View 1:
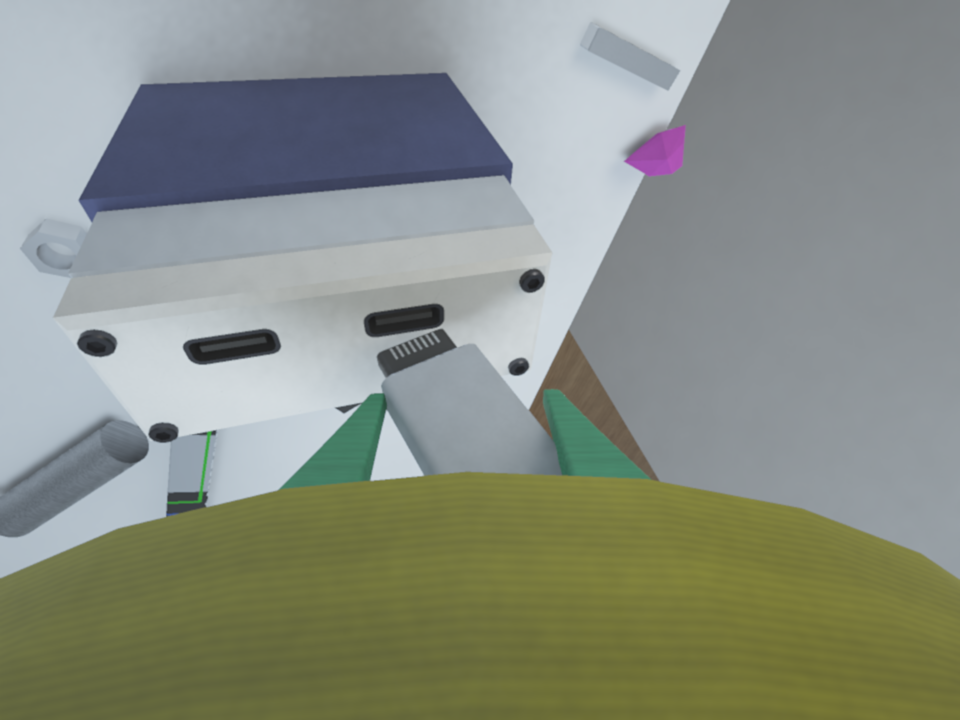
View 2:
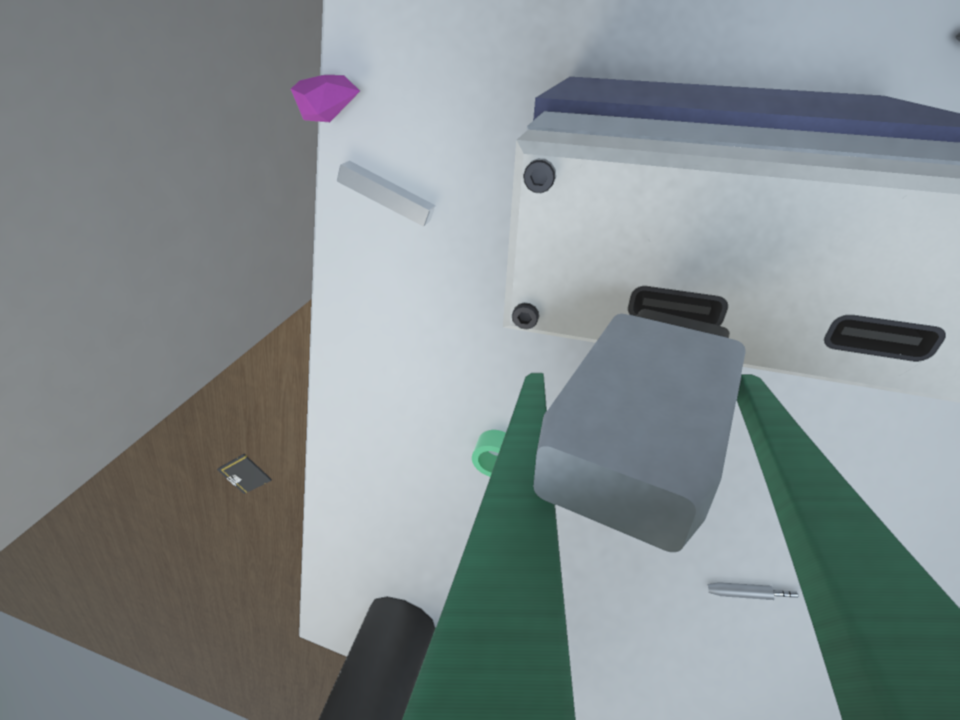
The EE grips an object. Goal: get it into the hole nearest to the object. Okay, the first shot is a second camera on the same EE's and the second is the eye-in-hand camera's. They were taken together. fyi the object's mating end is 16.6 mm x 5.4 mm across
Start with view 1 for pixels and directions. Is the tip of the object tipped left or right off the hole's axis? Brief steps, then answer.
Tip at (411, 347)
30 mm back along its center line: (479, 447)
If it were straight, that would be at (441, 460)
The difference has a component of 40.2 px right
At about 5.39 px/mm, that's 40.2 / 5.39 = 7.5 mm
Its back end leans asin(7.5 / 30) = 14° that way, so its tip points left
=> left
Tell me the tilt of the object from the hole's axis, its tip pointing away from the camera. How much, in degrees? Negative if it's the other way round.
-2
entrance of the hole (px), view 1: (405, 320)
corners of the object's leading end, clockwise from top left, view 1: (375, 352), (443, 326), (444, 342), (378, 369)
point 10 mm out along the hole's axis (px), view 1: (412, 349)
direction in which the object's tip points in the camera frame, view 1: [-0.51, -0.65, 0.57]
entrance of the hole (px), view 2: (676, 308)
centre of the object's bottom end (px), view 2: (680, 329)
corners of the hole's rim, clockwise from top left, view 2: (637, 289), (724, 301), (715, 326), (631, 313)
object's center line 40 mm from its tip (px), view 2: (623, 460)
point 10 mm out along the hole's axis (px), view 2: (680, 331)
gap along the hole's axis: 9.1 mm
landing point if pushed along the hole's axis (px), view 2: (677, 308)
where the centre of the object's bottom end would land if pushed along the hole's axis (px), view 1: (404, 320)
